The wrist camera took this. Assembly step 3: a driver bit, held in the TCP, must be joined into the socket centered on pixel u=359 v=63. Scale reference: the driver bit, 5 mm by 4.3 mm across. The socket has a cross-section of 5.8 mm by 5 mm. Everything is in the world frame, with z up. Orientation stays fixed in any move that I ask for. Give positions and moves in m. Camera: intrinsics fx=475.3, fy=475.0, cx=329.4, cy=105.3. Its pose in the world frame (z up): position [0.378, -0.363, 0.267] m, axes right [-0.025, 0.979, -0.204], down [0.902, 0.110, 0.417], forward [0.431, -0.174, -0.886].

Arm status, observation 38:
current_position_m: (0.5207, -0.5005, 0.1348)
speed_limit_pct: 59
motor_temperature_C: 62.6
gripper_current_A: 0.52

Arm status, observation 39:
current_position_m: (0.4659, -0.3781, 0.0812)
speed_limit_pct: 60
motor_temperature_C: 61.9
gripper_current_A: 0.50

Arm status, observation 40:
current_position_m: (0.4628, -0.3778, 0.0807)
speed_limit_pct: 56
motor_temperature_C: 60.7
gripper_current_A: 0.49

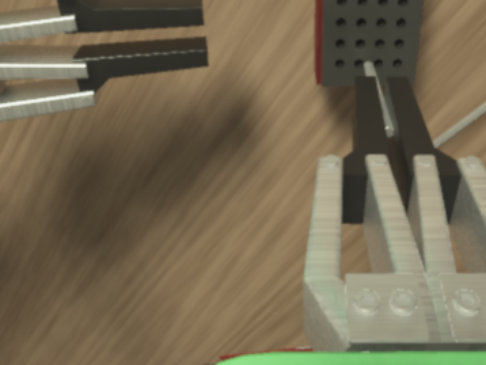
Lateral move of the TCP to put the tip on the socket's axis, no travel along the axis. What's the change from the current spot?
(0.0001, -0.0042, 0.0012)
